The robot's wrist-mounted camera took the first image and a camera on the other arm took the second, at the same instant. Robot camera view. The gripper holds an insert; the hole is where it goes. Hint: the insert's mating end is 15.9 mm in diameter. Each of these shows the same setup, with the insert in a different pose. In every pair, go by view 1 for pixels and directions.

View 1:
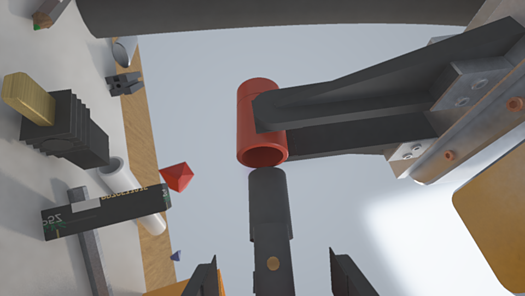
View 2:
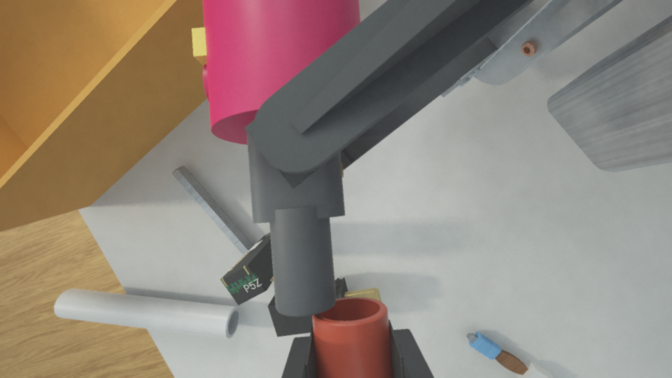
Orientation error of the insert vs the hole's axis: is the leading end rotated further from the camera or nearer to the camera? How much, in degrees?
0°
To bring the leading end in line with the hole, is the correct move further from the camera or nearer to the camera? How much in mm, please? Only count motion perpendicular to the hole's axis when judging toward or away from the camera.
11.2 mm nearer
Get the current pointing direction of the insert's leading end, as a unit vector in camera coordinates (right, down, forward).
[-0.06, -0.85, 0.52]

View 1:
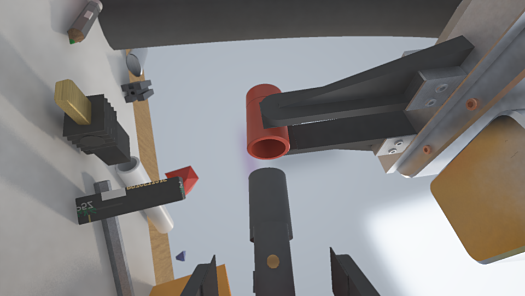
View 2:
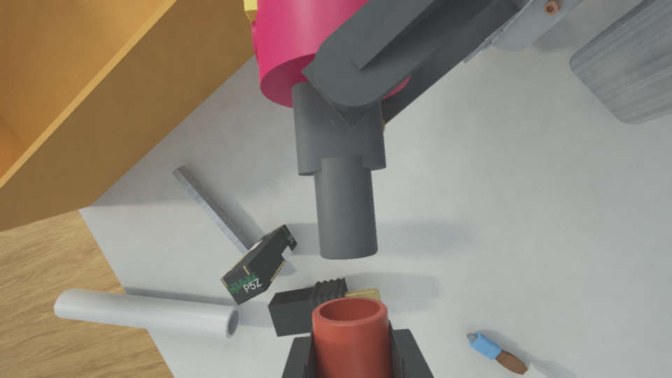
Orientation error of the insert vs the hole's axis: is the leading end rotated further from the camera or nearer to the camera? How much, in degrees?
0°
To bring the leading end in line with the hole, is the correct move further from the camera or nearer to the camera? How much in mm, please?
1.1 mm further
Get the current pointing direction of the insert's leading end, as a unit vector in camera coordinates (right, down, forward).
[-0.05, -0.83, 0.55]

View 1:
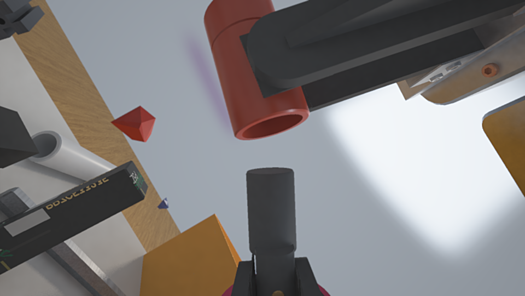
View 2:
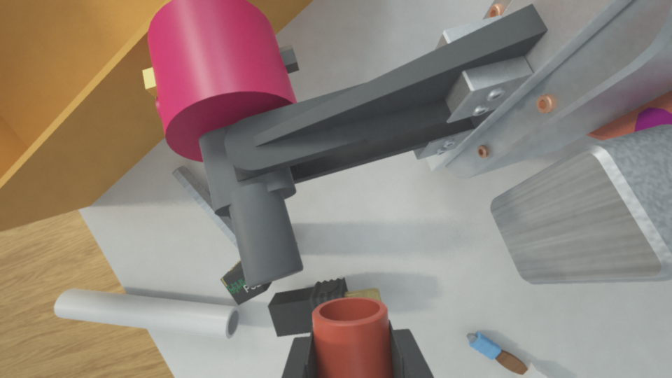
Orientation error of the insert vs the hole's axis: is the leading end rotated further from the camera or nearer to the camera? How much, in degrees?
13° nearer
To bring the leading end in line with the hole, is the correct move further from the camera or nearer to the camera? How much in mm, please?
19.1 mm nearer
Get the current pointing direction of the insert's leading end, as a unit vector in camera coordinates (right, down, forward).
[-0.04, -1.00, -0.05]

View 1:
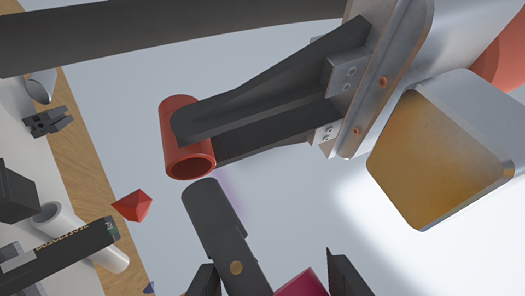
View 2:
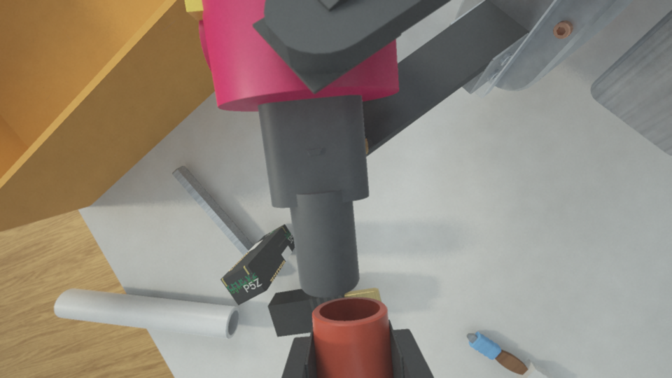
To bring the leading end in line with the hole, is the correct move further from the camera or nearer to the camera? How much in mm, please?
4.4 mm nearer
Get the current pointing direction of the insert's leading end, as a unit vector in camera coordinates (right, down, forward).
[-0.53, -0.72, 0.44]

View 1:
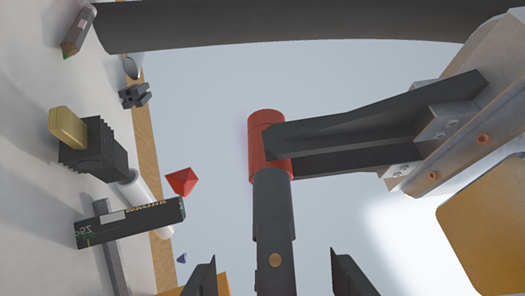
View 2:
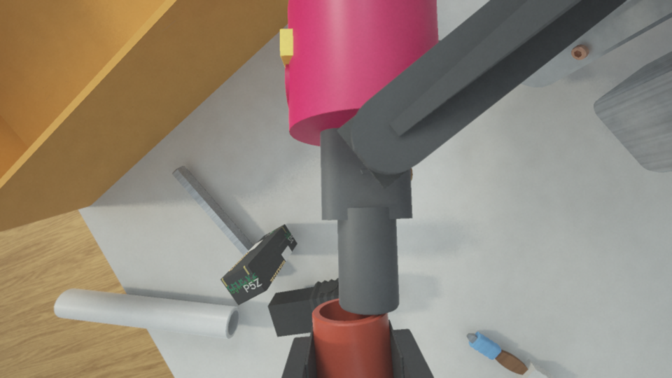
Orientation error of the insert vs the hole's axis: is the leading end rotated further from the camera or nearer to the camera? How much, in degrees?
3° further
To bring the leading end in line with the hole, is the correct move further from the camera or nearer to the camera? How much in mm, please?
5.2 mm further
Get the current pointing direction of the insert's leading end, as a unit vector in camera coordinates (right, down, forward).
[-0.02, -0.82, 0.57]

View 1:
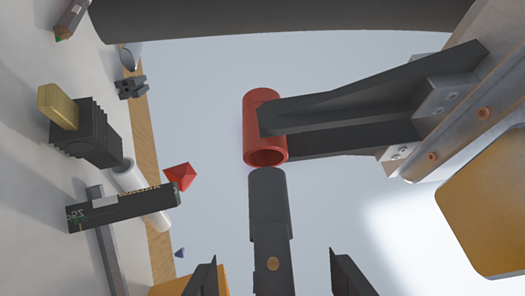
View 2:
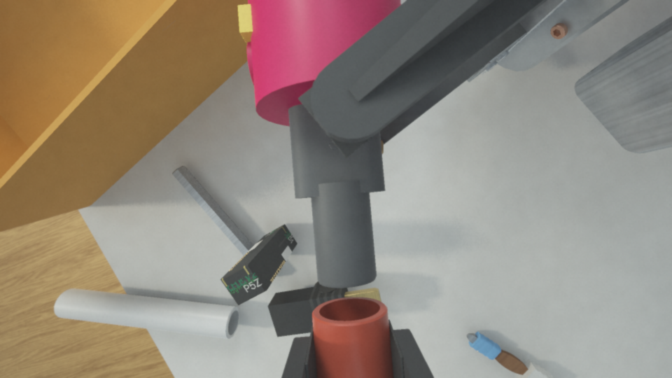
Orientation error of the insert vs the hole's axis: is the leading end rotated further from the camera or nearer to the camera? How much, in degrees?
0°
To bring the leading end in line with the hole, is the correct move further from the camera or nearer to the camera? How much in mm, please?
0.0 mm
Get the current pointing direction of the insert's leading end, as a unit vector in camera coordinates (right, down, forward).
[-0.06, -0.85, 0.52]
